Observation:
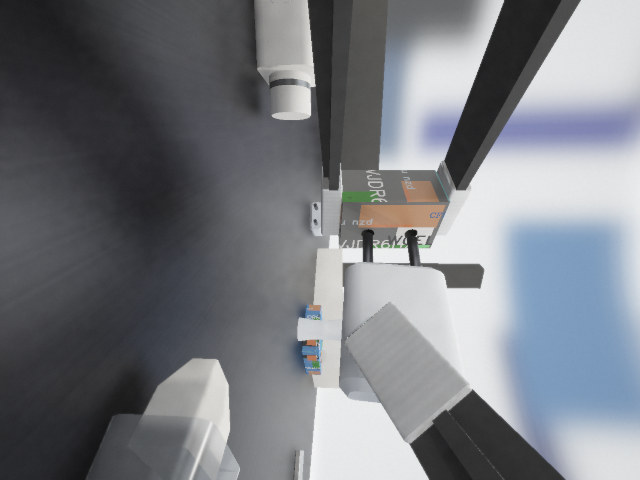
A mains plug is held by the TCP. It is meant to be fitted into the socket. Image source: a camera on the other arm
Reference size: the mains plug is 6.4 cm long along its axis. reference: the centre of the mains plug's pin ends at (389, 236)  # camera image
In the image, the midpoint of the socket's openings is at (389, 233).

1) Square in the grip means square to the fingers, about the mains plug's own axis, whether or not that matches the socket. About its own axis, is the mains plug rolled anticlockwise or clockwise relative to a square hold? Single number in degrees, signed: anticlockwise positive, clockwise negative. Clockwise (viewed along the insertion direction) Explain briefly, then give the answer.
Across its tip, its midline runs from (362, 234) to (416, 238)
Square in the fingers, that would run from (365, 243) to (416, 228)
So it's rolled about 32° clockwise
Answer: -32
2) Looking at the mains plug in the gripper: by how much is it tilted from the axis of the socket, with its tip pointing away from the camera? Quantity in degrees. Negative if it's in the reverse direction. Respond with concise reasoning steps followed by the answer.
Tip at (389, 236)
30 mm back along its center line: (394, 297)
If it were straight, that would be at (402, 296)
The difference has a component of 0.3 px further from the camera
At about 1.4 px/mm, that's 0.3 / 1.4 = 0.2 mm
Its tail end leans asin(0.2 / 30) = 0° that way
Answer: 0
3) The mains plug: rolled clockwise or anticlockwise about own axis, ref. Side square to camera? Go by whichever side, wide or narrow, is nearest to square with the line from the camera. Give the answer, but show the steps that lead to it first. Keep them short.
Across its tip, its midline runs from (362, 234) to (416, 238)
Square to the camera, that would run from (362, 238) to (417, 234)
So it's rolled about 13° clockwise
Answer: Clockwise
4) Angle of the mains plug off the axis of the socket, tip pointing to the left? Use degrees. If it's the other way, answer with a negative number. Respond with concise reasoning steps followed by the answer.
Tip at (389, 236)
30 mm back along its center line: (394, 297)
If it were straight, that would be at (402, 296)
The difference has a component of 9.0 px to the left
At about 2.79 px/mm, that's 9.0 / 2.79 = 3.2 mm
Its tail end leans asin(3.2 / 30) = 6° that way, so its tip points to the right
Answer: -6
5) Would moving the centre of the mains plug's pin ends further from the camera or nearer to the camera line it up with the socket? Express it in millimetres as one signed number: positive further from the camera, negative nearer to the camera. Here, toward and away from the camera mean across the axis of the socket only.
-0.2
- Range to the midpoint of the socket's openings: 13.1 cm
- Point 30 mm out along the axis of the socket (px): (402, 292)
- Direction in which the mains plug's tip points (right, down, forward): [0.10, -0.76, 0.64]
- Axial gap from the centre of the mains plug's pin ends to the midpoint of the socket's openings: 1.5 mm
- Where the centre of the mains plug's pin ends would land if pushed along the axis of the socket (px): (389, 234)
